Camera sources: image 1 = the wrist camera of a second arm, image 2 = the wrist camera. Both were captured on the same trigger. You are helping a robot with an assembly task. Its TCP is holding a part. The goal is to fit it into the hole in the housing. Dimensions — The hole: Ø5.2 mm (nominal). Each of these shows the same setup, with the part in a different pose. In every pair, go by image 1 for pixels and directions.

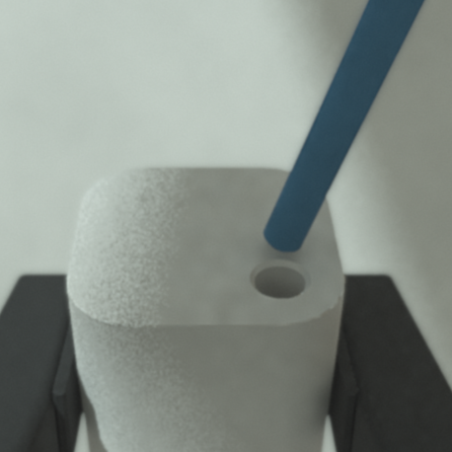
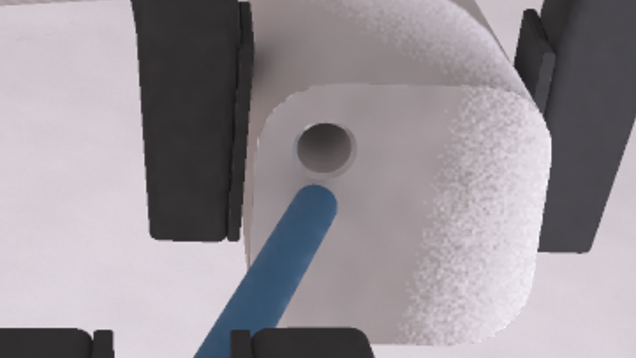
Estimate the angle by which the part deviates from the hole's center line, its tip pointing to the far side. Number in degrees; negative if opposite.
3

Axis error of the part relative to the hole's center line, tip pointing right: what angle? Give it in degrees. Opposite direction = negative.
-17
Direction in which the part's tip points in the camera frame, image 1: [-0.28, 0.70, 0.66]

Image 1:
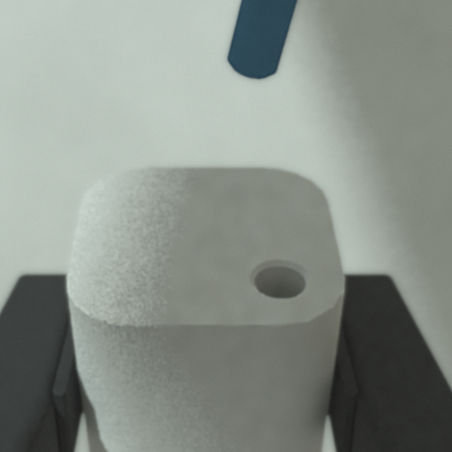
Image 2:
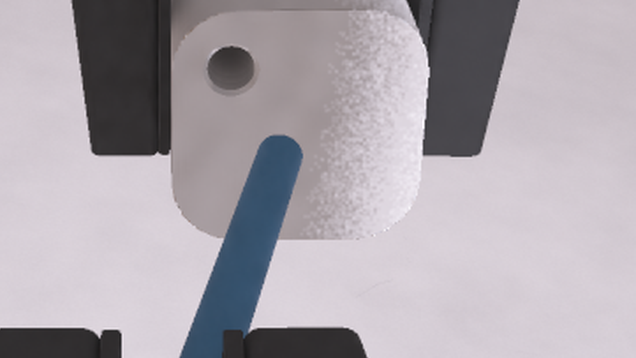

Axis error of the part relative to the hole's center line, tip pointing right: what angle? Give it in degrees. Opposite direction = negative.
-12
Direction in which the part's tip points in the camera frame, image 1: [-0.21, 0.76, 0.61]

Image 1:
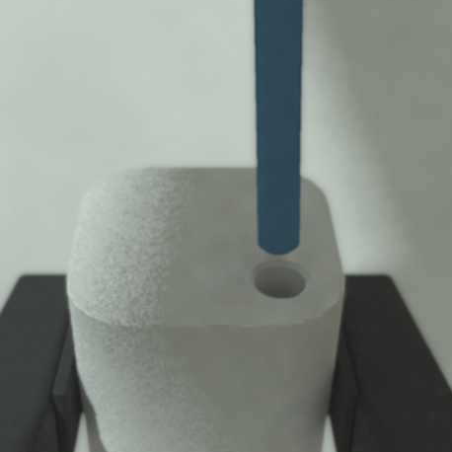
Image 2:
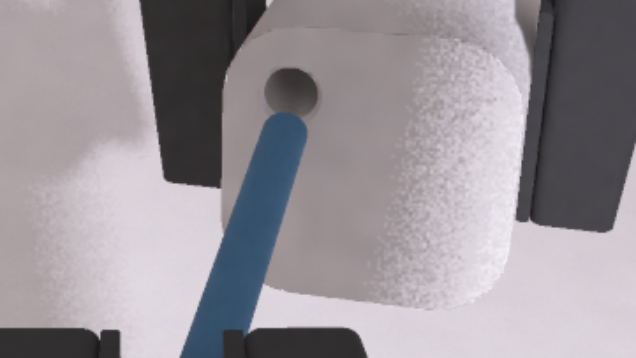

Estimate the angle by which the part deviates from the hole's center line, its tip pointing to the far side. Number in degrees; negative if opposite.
-5

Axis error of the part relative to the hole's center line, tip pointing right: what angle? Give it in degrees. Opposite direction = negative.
3
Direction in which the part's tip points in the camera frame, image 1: [0.05, 0.84, 0.55]

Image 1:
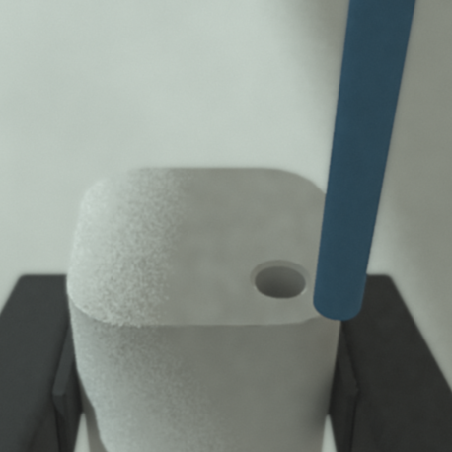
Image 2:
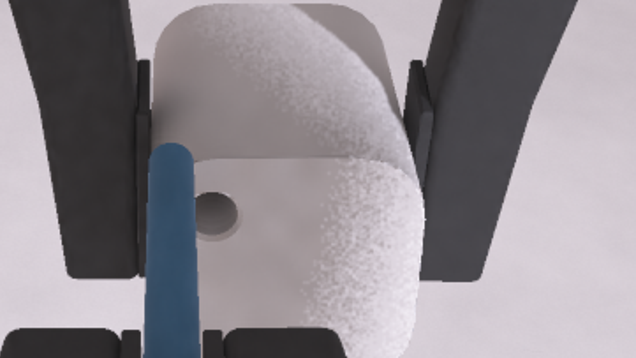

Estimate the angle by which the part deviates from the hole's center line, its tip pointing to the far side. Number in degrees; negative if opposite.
6

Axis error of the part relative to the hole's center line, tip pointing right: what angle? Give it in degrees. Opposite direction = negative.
-1
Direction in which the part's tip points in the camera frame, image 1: [0.01, 0.72, 0.70]

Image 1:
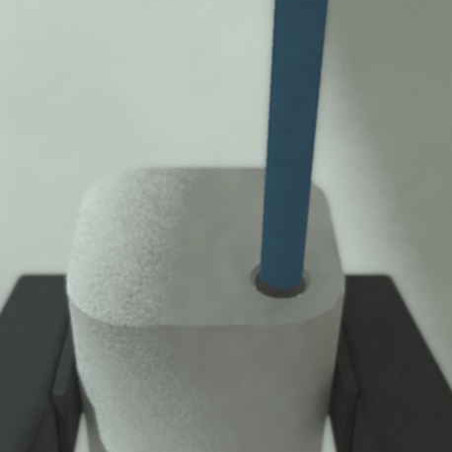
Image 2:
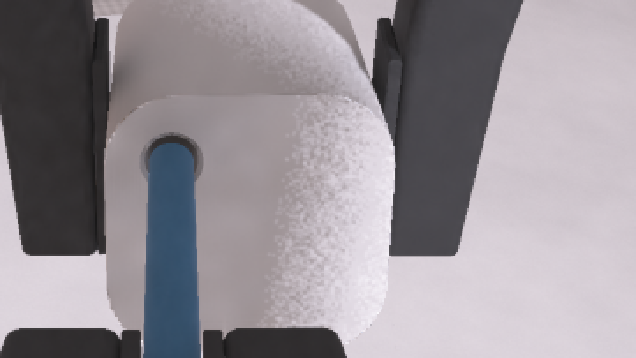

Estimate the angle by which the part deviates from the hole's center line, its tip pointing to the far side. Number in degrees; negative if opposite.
-1

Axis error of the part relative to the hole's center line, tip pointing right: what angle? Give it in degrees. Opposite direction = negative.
0
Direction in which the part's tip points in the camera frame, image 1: [0.00, 0.79, 0.61]

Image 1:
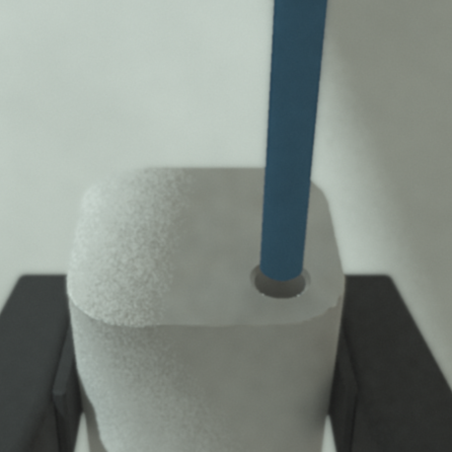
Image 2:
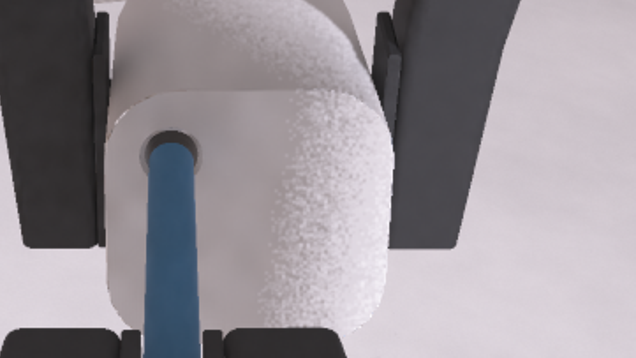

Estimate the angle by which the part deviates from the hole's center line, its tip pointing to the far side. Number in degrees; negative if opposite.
0

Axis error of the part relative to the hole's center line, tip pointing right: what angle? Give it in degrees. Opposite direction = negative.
0
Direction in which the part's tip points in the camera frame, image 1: [0.00, 0.78, 0.62]
